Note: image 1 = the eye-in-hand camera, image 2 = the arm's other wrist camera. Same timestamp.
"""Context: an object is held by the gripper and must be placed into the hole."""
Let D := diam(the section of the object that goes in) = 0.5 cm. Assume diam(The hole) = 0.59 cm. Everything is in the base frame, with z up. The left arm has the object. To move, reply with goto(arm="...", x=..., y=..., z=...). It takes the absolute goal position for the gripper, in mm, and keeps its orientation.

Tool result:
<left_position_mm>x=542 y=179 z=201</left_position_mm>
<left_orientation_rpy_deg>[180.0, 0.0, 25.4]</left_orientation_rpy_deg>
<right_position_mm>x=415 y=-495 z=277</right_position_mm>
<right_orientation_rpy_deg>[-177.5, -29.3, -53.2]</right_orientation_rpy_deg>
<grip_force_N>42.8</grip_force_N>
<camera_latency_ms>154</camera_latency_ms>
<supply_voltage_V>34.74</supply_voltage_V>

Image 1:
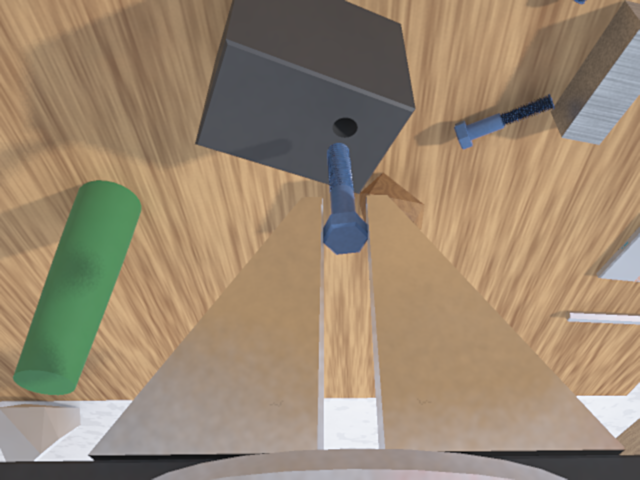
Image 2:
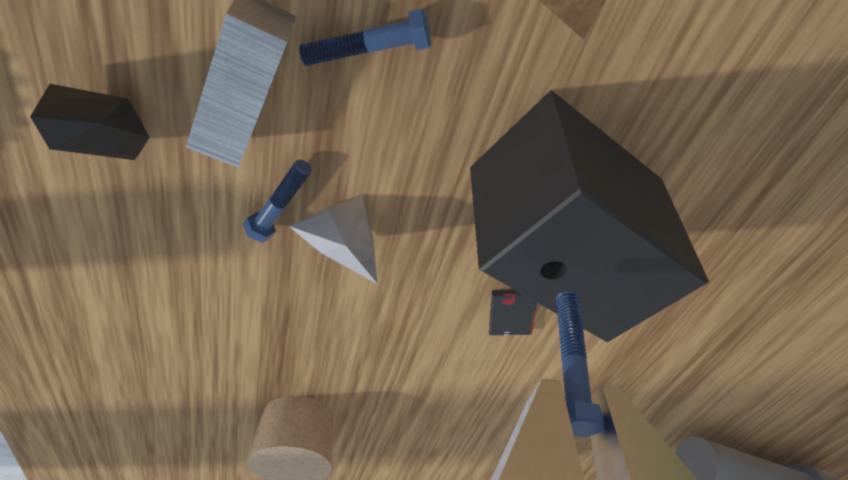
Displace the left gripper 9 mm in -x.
goto(arm="left", x=533, y=179, z=201)
